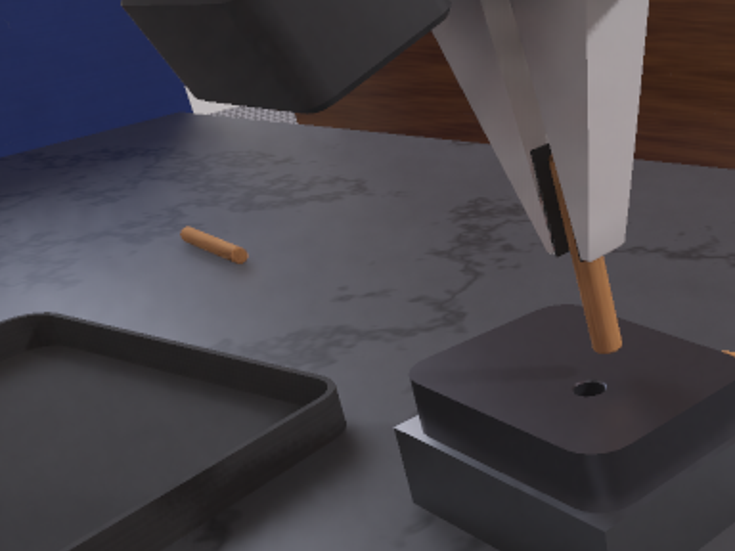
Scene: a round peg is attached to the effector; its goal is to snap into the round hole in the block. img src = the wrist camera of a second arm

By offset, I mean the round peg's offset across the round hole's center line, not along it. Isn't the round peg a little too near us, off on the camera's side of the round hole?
No
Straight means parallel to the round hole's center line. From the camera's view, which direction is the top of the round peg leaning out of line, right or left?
Left
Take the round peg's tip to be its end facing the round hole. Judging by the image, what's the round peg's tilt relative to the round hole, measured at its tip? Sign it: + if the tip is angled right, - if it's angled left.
6°
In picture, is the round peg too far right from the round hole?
Yes
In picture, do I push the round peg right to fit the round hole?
No
